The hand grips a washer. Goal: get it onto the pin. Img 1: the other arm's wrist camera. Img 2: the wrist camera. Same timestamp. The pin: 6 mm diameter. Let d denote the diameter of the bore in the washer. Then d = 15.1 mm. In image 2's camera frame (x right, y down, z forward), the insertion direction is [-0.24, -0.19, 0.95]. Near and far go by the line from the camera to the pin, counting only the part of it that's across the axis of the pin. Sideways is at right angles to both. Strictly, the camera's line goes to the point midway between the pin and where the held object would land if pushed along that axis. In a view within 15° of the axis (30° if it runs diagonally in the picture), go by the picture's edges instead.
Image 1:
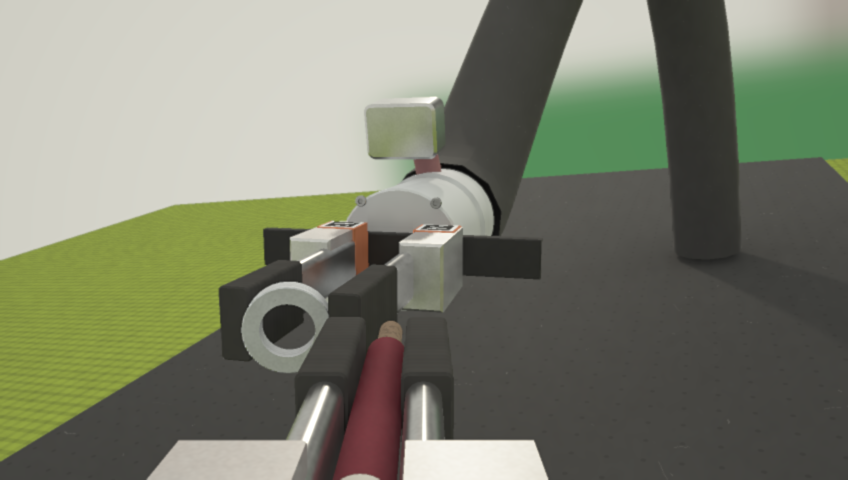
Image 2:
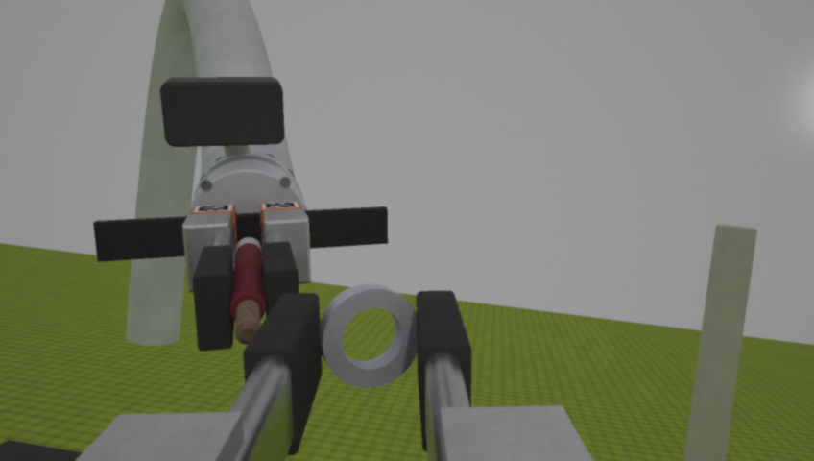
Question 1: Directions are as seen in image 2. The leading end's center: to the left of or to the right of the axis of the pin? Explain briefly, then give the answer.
Leading end at [366, 331], pin at [247, 334]
Gap along the axis ≈ 3.0 mm
Pushed straight on, it lands at [364, 327]
Its miss has a component of 114.5 px to the right
Scale that way ≈ 4.13 px/mm
Offset = 114.5 / 4.13 = 27.7 mm
Final answer: Right
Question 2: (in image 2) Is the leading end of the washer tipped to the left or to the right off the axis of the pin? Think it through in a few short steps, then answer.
Leading end at [366, 331]
10 mm back along its center line: [378, 344]
If it were straight, that would be at [373, 346]
The difference has a component of 4.5 px to the right
At about 4.3 px/mm, that's 4.5 / 4.3 = 1.0 mm
Its rear end leans asin(1.0 / 10) = 6° that way, so its leading end points to the left
Final answer: Left
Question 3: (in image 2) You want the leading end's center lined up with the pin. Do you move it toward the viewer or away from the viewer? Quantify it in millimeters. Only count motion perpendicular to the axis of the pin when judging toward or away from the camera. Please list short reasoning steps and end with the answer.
Image 2: leading end at [366, 331], pin at [247, 334]
Image 1: leading end at [287, 330], pin at [391, 330]
Let g be the gap along the axis, d the offset away from image 2's camera, and s the offset to the right in image 2
s ≈ 27.7 mm
In image 2 it looks 0.1 mm out along the axis: 0.34 g + 0.91 d - 0.24 s = 0.1
In image 1 it looks -4.7 mm out along the axis: 0.29 g - 0.96 d + 0.02 s = -4.7
Solving: g = 2.9 mm, d = 6.3 mm
Final answer: Toward, 6.3 mm
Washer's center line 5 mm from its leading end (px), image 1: [289, 325]
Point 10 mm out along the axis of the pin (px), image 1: [393, 320]
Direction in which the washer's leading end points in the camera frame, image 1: [0.10, 0.19, -0.98]
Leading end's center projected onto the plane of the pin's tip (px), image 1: [285, 334]
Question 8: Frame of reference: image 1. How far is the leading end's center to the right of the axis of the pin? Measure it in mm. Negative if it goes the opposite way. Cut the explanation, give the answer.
-25.5
